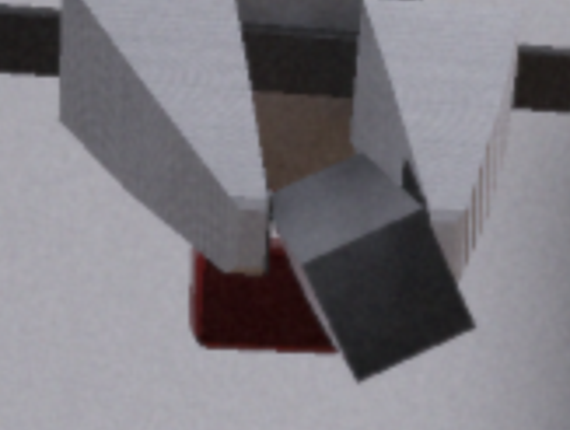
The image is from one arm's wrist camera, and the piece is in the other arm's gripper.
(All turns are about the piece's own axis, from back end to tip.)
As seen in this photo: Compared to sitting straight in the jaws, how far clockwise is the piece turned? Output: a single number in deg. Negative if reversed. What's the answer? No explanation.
-28
